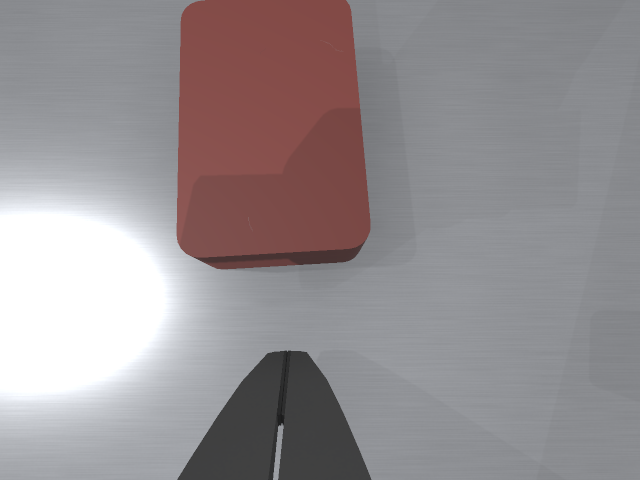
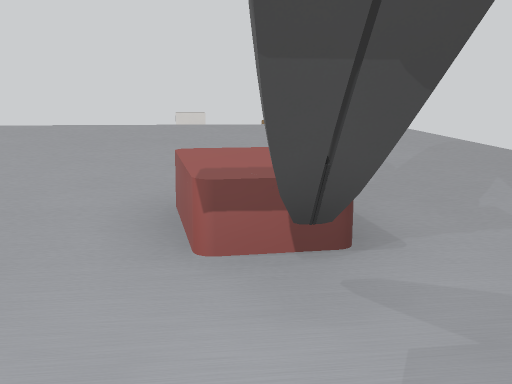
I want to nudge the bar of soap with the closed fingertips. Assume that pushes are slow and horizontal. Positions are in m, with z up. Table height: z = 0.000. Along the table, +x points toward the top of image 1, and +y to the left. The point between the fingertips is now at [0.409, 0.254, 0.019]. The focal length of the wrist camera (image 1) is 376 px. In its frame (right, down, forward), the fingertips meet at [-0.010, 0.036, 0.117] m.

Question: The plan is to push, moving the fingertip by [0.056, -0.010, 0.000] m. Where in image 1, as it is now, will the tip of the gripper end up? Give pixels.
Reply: [320, 184]

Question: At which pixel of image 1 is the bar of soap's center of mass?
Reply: [274, 135]

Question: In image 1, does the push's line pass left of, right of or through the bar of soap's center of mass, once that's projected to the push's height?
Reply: Right of it

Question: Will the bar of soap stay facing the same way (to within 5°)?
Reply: No.
